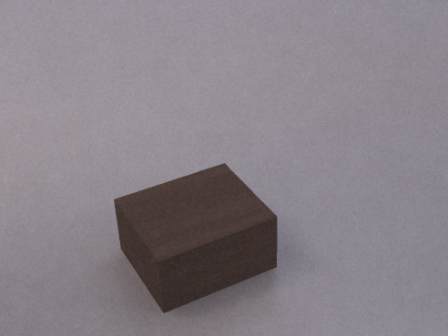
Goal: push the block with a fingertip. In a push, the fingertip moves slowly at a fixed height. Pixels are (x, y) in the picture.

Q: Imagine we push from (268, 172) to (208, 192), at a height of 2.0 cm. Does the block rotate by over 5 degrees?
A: Yes.
